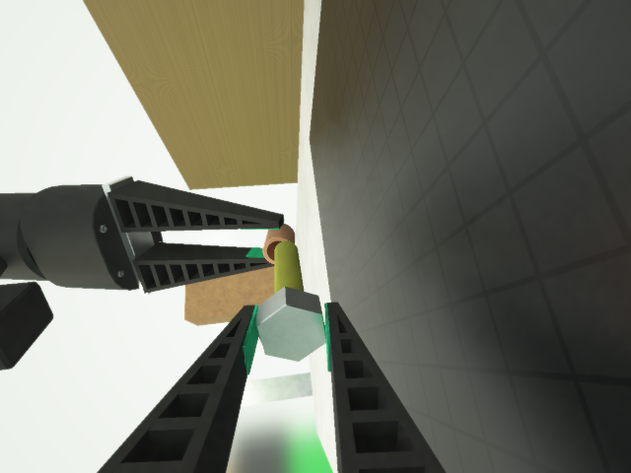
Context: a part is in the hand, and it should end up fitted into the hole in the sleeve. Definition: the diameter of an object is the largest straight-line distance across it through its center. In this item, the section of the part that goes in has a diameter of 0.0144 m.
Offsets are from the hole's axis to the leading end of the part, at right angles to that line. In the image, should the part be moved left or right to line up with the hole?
Left
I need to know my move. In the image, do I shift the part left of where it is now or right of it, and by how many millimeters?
Left of it, 4.7 mm
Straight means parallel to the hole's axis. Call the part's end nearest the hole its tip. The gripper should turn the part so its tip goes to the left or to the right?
So the tip goes to the right.
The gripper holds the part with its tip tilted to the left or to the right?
The tip is tilted to the left.
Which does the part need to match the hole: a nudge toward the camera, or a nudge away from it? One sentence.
It needs a nudge away from the camera.
